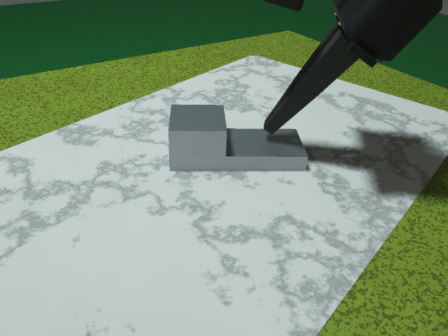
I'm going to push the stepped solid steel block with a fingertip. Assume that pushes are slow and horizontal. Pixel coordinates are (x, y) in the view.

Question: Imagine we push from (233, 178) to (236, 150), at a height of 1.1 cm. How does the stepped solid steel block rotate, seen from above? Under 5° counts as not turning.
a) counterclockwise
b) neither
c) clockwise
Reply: a
